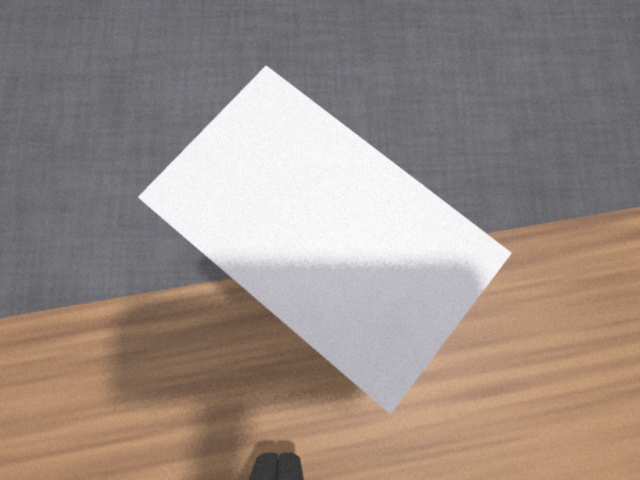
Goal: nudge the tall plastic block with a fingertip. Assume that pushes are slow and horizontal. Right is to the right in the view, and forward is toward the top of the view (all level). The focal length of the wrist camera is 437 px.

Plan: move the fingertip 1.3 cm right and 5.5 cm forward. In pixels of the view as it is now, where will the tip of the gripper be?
[327, 260]

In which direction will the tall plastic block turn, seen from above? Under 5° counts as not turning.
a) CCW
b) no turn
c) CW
a

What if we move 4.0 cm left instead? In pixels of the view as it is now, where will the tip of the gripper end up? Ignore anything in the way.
[130, 458]

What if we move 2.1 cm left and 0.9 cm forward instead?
[205, 423]
